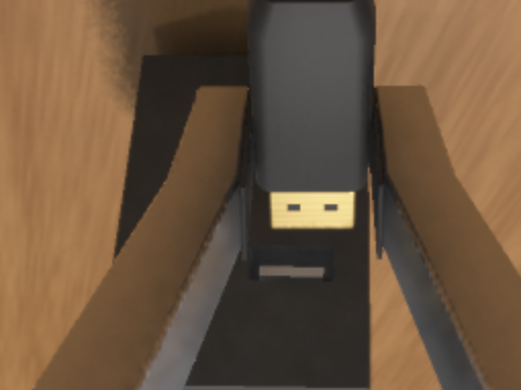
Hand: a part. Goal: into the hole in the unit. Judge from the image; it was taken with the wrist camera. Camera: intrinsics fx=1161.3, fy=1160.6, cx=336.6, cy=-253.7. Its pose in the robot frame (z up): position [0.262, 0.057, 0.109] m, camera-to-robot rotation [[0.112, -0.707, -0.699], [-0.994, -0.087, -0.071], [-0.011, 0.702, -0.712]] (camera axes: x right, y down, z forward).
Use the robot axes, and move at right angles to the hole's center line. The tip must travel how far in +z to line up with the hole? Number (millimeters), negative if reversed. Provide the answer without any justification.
3.4
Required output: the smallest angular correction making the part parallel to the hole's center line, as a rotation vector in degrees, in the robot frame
[1, -6, 0]
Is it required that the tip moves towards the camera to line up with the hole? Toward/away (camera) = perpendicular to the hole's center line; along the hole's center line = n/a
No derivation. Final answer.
yes
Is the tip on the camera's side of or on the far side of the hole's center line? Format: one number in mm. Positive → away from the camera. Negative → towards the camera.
3.3
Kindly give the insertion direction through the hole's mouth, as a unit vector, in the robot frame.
[-1.00, -0.10, 0.00]
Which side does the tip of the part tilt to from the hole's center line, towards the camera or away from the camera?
towards
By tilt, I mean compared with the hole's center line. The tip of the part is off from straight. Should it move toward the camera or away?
away
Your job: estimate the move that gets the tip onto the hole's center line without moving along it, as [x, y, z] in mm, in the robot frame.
[-0.3, 3.1, 3.4]
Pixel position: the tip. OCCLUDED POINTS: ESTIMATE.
(312, 213)
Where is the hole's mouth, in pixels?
(291, 263)
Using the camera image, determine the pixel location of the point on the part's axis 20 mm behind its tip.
(312, 135)
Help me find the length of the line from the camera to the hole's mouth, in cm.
19.1 cm
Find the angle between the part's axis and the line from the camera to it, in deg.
29.4
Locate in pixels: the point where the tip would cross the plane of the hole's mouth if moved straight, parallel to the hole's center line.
(312, 240)
